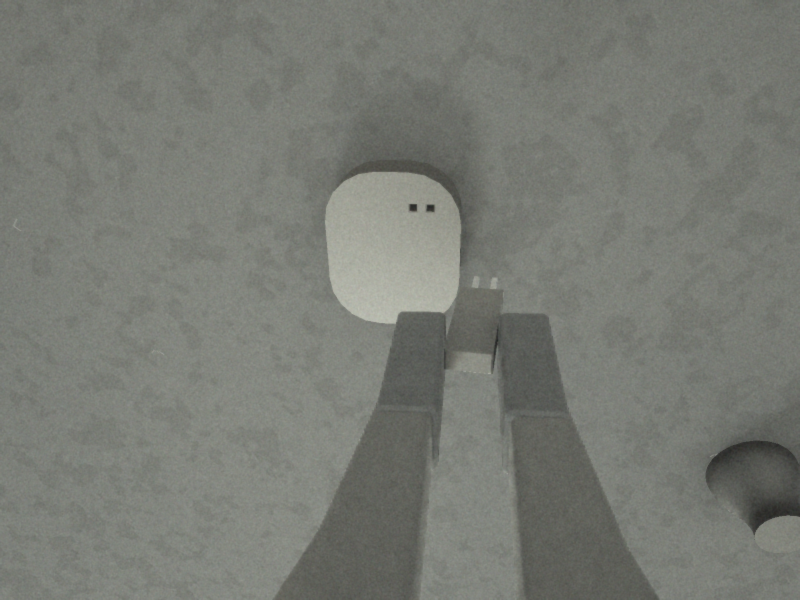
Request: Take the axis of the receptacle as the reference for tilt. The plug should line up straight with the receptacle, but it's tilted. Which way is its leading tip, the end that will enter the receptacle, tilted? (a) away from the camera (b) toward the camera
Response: b
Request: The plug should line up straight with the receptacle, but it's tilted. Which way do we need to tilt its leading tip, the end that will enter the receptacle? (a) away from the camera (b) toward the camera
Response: a
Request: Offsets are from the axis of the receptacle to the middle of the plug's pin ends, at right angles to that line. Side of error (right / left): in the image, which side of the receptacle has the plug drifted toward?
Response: Right
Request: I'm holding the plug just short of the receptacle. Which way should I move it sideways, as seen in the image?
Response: Left.
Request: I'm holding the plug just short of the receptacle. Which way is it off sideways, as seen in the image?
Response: Right.
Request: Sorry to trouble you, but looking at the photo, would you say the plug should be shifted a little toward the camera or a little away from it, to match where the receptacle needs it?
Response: toward
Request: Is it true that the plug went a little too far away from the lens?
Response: Yes
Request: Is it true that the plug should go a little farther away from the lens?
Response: No
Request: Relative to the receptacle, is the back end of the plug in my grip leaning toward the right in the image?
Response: No
